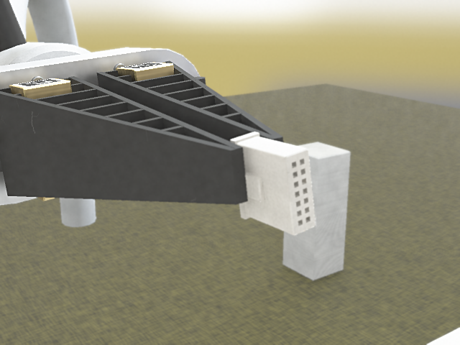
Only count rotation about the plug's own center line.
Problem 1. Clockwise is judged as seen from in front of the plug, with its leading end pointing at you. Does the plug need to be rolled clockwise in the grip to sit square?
Yes
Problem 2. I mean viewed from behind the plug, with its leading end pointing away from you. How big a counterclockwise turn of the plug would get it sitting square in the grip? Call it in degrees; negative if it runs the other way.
3.4
